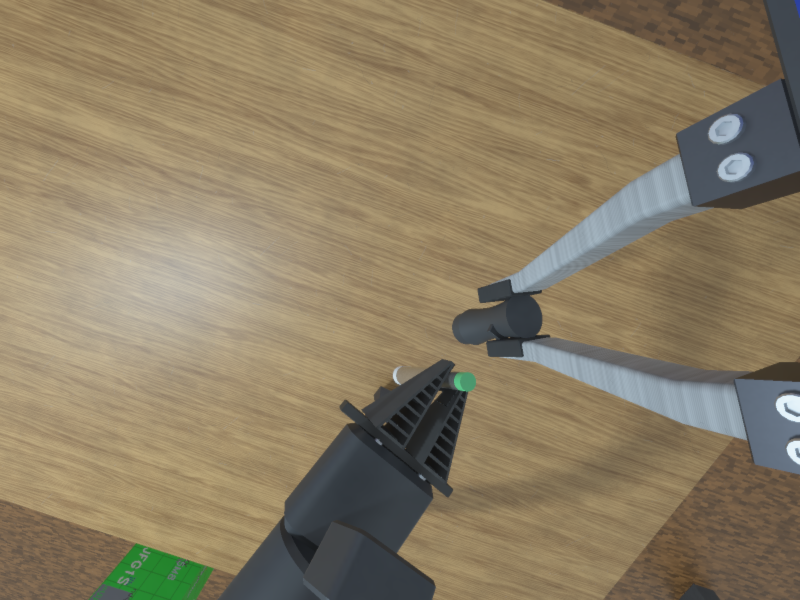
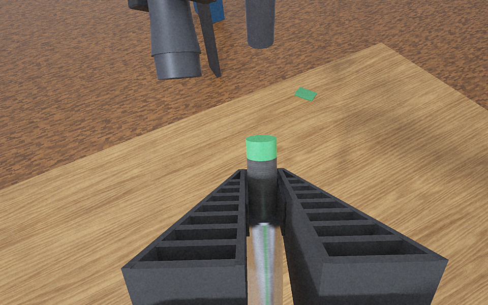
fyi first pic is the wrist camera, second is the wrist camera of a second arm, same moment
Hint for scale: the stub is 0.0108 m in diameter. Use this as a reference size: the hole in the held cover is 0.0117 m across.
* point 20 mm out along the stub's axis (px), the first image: (490, 384)
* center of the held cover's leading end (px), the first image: (465, 328)
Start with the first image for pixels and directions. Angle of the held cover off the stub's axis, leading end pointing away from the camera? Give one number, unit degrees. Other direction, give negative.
1
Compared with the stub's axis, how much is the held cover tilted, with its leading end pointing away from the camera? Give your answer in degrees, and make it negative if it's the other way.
1
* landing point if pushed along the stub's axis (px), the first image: (444, 332)
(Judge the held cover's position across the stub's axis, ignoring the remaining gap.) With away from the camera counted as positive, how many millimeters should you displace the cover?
13.9 mm
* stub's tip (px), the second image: (261, 138)
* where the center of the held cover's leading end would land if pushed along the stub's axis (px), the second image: (186, 133)
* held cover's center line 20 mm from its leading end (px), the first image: (489, 323)
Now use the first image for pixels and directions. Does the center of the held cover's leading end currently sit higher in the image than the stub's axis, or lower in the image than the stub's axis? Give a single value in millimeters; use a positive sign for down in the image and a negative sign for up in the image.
-28.5
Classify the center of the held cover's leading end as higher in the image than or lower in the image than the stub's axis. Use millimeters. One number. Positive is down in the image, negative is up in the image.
-28.5
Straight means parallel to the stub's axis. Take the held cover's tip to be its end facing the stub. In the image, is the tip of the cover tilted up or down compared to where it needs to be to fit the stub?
down
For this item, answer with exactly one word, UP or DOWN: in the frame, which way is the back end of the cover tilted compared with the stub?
UP
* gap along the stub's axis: 21.3 mm
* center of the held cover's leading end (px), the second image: (180, 78)
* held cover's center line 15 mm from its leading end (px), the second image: (173, 34)
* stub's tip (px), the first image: (468, 381)
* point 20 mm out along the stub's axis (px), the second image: (259, 78)
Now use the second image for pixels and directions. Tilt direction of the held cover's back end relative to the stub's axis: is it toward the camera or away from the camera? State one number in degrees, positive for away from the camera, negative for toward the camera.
1
